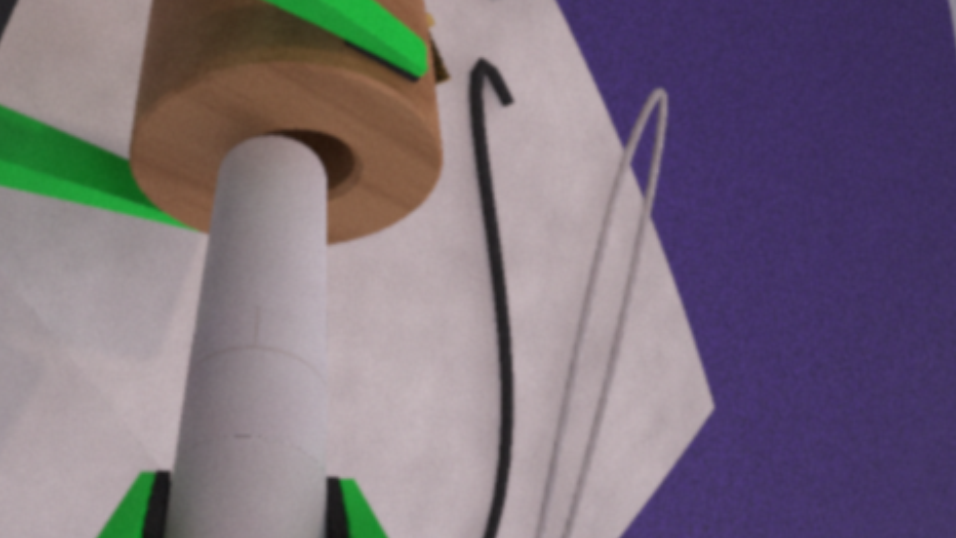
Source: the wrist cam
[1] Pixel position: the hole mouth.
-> (296, 169)

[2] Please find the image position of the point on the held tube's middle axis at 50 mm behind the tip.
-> (260, 335)

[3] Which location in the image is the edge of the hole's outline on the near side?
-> (298, 134)

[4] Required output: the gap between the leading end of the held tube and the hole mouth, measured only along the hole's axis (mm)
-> 5.5 mm

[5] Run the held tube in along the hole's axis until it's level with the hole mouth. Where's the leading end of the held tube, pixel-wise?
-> (272, 159)

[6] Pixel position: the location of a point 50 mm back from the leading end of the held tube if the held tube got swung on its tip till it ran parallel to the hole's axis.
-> (266, 383)

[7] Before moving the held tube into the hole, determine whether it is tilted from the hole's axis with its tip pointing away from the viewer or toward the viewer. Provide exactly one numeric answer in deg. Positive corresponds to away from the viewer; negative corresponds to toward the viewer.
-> +19.9

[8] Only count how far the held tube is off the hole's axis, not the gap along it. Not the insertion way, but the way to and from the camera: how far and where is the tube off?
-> 3.9 mm too close to the camera

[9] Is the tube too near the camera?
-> Yes

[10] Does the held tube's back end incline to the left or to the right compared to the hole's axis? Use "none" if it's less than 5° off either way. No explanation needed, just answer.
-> none

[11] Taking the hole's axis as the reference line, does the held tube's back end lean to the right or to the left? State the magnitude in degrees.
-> Left, 1.2°

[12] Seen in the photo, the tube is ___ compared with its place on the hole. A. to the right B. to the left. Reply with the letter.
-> B

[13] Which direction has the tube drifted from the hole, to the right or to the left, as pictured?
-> It has drifted to the left.
